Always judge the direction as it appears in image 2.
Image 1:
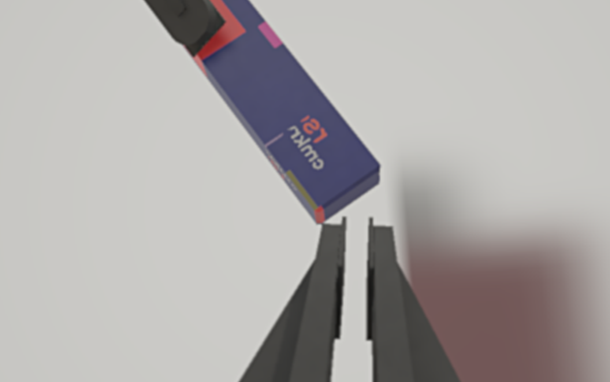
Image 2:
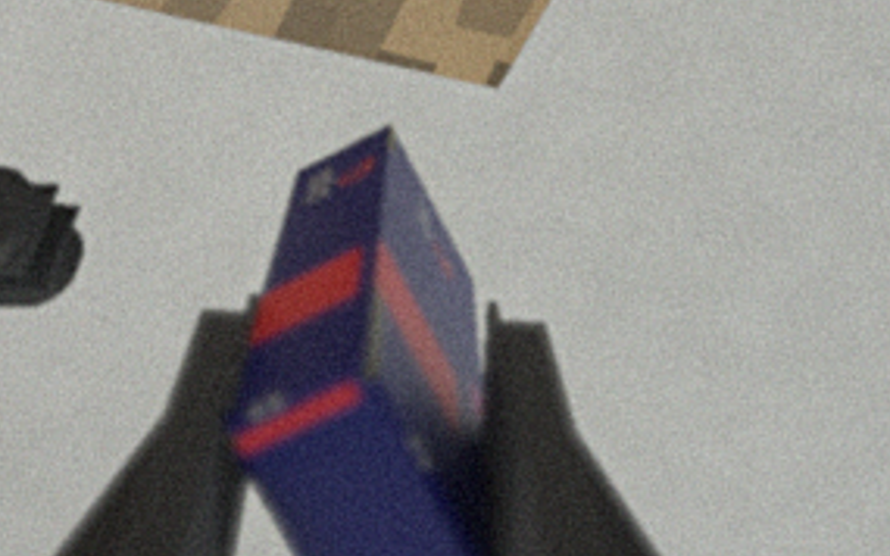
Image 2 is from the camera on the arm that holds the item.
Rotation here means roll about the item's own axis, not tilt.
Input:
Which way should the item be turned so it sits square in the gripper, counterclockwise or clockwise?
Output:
Clockwise
